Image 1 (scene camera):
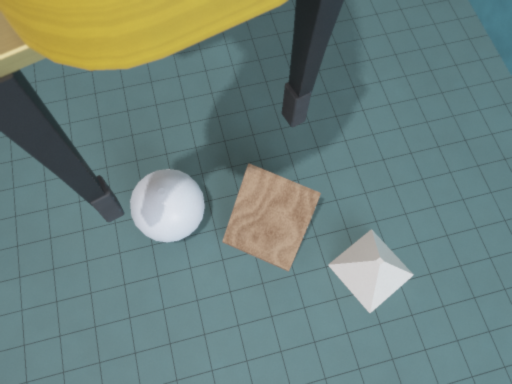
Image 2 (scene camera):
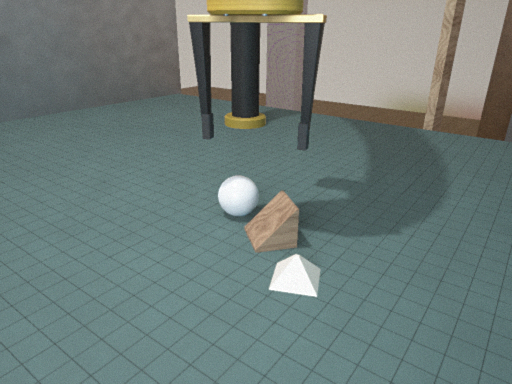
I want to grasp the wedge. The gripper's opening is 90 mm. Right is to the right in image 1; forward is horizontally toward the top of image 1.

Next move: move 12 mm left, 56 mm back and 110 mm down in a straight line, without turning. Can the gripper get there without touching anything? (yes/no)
no
